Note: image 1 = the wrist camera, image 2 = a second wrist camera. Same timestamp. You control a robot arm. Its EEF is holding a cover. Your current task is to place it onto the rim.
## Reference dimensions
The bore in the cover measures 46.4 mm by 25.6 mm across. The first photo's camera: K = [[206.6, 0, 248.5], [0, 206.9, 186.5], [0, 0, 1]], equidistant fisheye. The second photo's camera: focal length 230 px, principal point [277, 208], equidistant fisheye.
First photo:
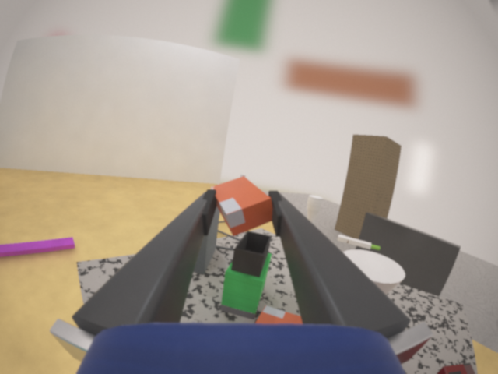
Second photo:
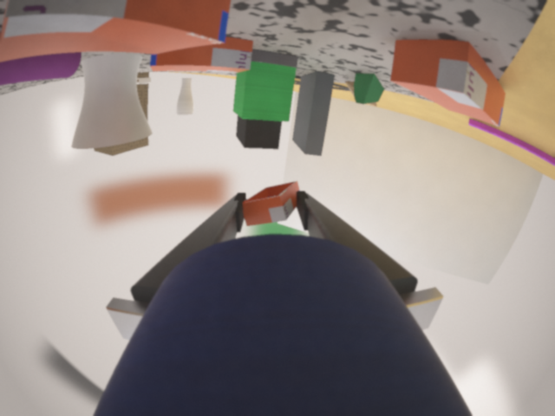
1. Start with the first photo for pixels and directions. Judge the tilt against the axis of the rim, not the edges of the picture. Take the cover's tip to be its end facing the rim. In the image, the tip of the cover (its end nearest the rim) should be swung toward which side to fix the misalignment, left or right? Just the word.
left
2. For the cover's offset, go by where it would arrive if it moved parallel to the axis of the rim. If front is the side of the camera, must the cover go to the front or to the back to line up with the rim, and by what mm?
To the back, 21 mm.
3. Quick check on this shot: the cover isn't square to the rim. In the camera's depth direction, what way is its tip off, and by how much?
Away from the camera, 17°
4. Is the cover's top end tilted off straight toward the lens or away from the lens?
Toward the lens, 17 degrees.
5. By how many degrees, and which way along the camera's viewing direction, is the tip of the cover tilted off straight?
17° away from the camera
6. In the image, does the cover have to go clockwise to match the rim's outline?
Yes.
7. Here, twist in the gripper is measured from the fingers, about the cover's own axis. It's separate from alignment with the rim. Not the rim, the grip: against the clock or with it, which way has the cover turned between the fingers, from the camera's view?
against
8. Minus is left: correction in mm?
14 mm
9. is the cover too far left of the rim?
yes
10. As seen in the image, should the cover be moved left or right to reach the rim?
Right
